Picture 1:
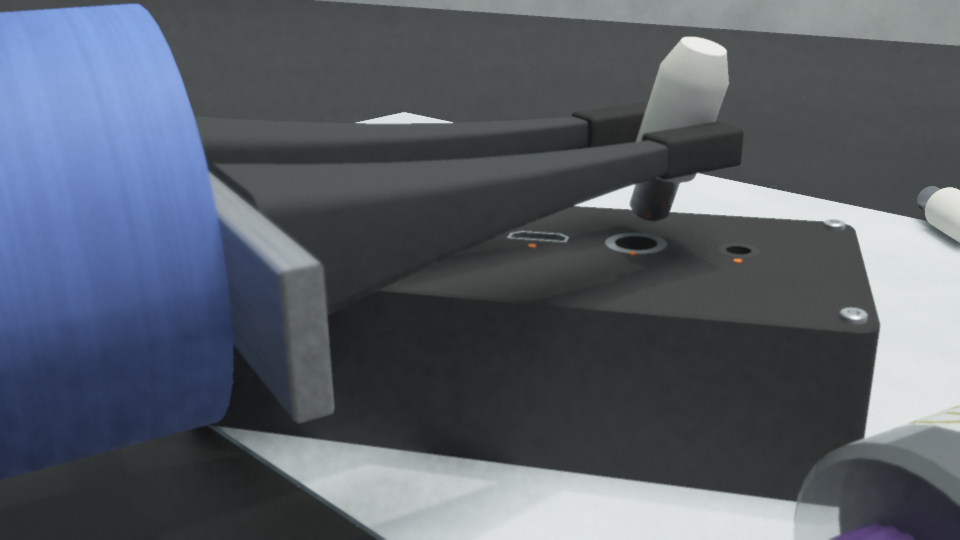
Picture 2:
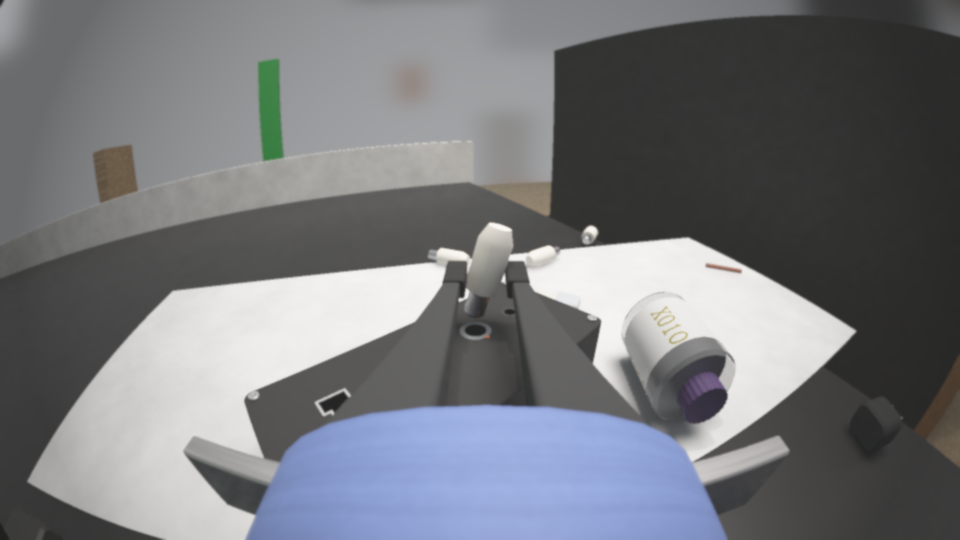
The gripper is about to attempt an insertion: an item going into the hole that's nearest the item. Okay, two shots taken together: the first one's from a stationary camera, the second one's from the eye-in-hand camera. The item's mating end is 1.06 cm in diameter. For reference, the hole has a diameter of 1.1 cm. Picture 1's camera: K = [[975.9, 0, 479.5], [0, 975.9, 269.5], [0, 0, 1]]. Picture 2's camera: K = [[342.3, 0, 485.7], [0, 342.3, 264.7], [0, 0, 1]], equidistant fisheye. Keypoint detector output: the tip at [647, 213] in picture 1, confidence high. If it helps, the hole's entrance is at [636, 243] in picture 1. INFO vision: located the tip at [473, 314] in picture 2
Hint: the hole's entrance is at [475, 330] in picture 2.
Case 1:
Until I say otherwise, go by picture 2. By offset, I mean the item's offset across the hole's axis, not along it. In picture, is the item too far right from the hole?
No

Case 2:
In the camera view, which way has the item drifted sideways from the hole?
To the left

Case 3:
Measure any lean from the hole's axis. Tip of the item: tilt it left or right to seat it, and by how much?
Right by 16°

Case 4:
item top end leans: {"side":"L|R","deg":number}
{"side":"R","deg":16}

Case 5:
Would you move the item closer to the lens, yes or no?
Yes

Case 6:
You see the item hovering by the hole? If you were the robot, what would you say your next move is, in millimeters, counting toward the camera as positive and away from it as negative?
+4.3 mm

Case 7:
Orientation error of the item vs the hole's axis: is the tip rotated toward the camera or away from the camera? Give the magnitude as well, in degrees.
Toward, 4°

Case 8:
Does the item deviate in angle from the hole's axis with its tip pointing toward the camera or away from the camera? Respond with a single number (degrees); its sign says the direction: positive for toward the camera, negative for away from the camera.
4
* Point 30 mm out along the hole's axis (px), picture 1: [640, 128]
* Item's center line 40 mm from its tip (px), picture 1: [696, 69]
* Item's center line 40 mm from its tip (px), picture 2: [496, 239]
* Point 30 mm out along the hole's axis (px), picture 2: [474, 275]
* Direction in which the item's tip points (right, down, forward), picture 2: [-0.28, 0.91, 0.29]
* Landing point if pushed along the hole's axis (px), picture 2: [473, 325]
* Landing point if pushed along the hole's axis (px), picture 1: [646, 239]
